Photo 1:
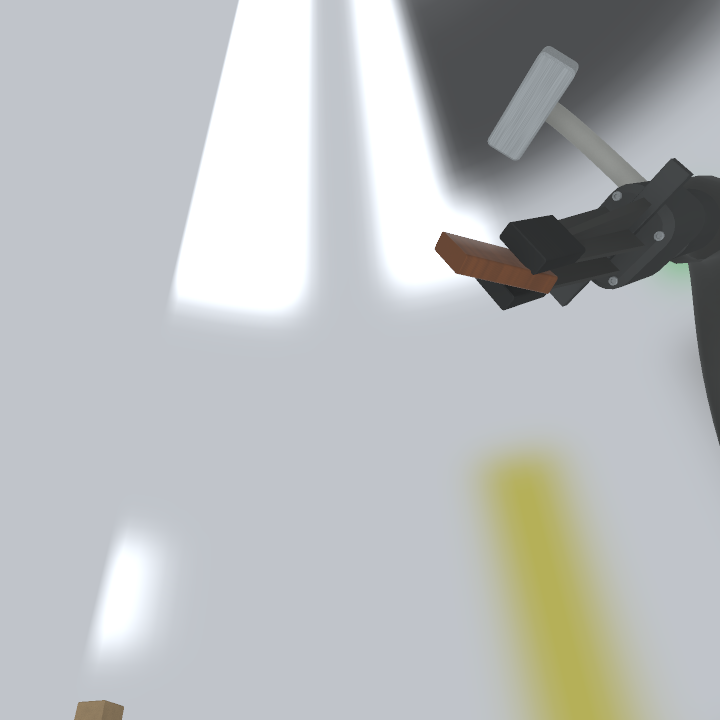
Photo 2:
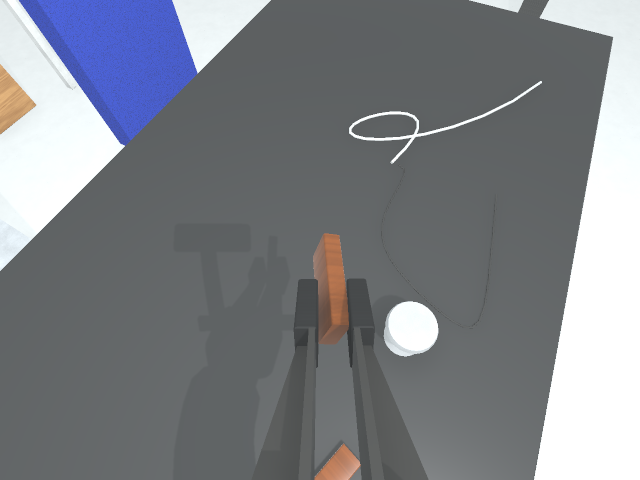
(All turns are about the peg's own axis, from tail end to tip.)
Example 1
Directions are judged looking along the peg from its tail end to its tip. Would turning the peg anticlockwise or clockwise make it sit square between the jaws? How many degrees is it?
17 degrees anticlockwise
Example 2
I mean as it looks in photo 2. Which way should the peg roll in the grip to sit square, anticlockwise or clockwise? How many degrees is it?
17 degrees anticlockwise
